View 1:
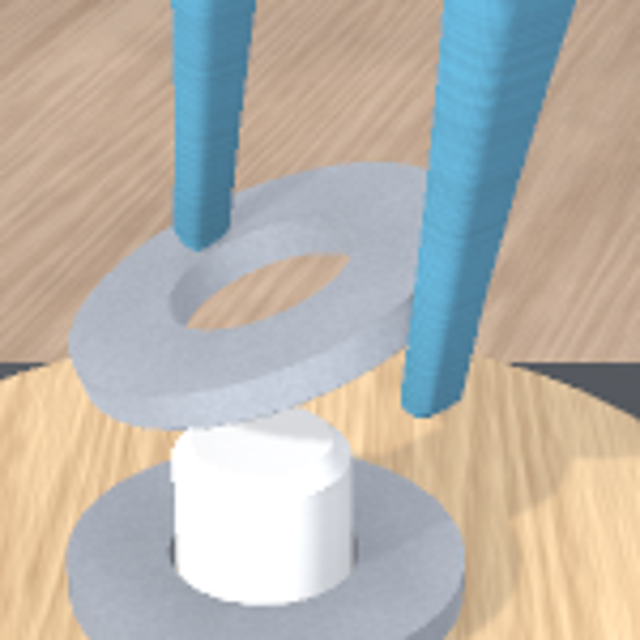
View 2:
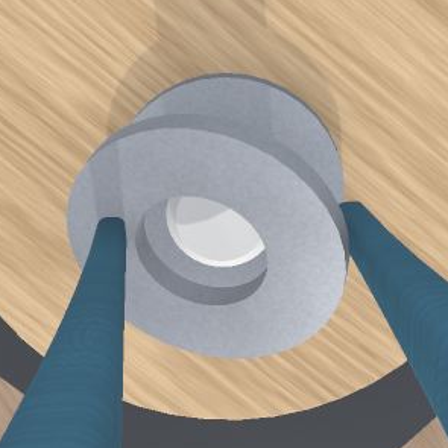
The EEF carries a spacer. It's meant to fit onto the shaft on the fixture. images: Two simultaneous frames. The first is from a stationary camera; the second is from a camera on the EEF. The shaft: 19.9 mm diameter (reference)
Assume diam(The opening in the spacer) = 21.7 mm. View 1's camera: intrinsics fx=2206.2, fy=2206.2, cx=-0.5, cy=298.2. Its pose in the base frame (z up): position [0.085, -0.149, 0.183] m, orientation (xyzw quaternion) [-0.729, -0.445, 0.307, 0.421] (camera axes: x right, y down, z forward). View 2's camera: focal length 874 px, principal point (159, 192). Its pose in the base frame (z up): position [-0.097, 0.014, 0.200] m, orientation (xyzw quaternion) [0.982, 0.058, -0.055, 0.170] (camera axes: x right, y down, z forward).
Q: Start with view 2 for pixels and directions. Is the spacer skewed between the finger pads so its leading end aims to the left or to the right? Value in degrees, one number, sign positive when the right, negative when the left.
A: 20

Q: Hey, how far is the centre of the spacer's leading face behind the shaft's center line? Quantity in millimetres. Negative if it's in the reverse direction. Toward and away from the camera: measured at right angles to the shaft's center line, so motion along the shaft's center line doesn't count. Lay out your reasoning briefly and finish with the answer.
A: View 2: leading end at (207, 235), shaft at (220, 220)
View 1: leading end at (274, 307), shaft at (261, 438)
Let g be the gap along the axis, d the offset away from view 2's camera, and s the offset to the right in view 2
s ≈ -1.6 mm
In view 2 it looks 2.8 mm out along the axis: 0.36 g + 0.93 d + 0.01 s = 2.8
In view 1 it looks 14.2 mm out along the axis: 0.86 g - 0.23 d - 0.46 s = 14.2
Solving: g = 14.9 mm, d = -2.7 mm
So: -2.7

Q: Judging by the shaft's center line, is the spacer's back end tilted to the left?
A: yes

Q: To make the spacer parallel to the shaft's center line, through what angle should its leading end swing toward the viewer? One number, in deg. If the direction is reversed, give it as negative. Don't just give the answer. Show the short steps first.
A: If it were straight, the spacer would be seen about 22° from end-on
It's seen about 41° from end-on
Its back end leans 41 - 22 = 19° away from the viewer, so its leading end points toward the viewer
So: -19
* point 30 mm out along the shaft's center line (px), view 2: (207, 293)
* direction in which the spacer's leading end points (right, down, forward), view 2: [0.31, -0.56, 0.77]
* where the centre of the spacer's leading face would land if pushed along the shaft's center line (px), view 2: (214, 203)
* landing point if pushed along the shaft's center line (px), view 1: (277, 425)
